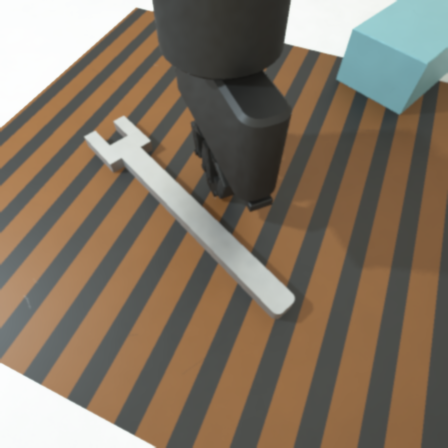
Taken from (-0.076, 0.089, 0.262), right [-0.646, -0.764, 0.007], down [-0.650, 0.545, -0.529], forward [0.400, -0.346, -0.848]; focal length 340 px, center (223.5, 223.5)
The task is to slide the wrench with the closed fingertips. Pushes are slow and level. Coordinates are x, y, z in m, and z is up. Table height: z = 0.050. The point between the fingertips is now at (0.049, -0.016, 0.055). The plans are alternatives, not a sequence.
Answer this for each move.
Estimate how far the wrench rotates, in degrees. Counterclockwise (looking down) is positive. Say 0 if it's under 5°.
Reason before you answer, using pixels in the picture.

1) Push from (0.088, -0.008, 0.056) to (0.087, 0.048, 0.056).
Center of mass: (173, 197)
Path: (183, 161) to (123, 198)
Looking along the push, its line passes 0.023 m right of the center of mass.
Pushing on the right turns it counterclockwise.
Answer: 24

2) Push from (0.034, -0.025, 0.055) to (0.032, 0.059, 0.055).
Center of mass: (173, 197)
Path: (243, 192) to (152, 258)
Looking along the push, its line passes 0.031 m left of the center of mass.
Pushing on the left turns it clockwise.
Answer: -33

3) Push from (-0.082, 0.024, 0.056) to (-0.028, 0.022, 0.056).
Center of mass: (173, 197)
Path: (314, 360) to (253, 289)
The line of the push goes through the center of mass.
That leaves almost no lever to turn it.
Answer: 0
